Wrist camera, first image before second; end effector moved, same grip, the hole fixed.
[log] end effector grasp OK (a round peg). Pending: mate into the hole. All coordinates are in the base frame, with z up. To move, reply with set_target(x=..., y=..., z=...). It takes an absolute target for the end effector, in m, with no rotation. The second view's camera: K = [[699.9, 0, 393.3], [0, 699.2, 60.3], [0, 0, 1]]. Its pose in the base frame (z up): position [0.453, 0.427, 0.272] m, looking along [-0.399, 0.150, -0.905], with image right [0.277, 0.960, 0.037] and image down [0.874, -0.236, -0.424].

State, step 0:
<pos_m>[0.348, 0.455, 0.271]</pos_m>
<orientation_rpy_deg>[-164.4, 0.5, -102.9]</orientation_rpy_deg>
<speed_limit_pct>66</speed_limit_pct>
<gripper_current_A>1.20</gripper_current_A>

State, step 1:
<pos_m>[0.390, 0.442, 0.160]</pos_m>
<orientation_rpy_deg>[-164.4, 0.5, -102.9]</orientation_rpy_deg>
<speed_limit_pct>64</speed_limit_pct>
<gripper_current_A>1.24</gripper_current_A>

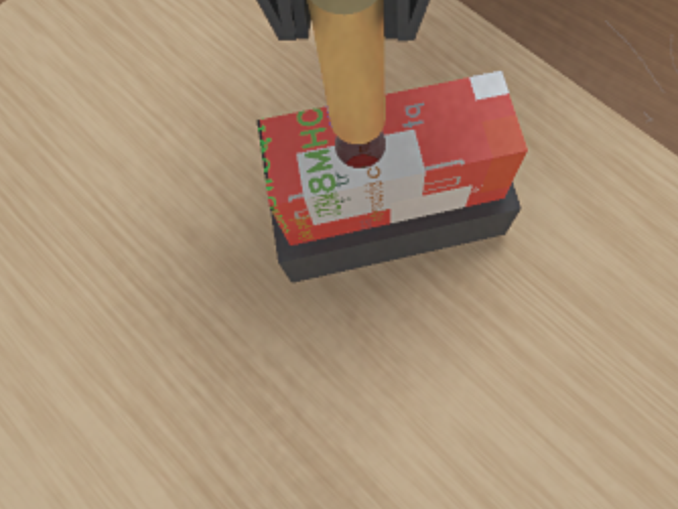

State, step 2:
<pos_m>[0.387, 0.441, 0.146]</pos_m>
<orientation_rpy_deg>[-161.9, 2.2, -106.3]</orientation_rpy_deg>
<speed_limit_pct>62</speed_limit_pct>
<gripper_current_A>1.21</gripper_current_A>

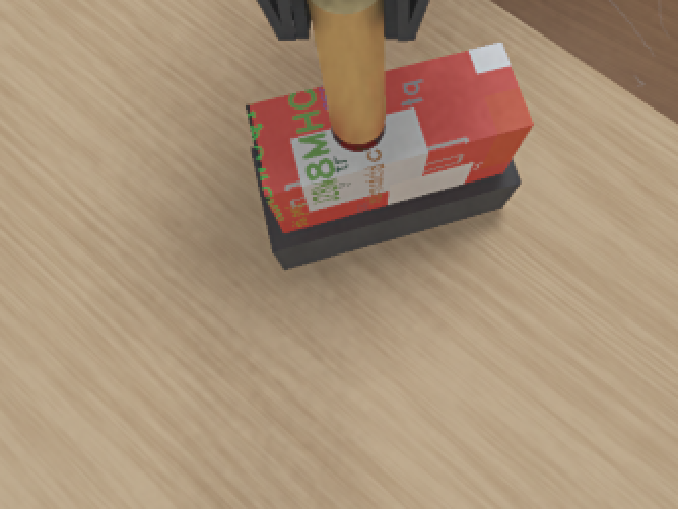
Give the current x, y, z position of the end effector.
[0.387, 0.441, 0.146]

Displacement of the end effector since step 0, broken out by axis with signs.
[0.039, -0.014, -0.125]

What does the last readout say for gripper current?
1.21 A

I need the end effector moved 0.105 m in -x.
set_target(x=0.282, y=0.441, z=0.146)
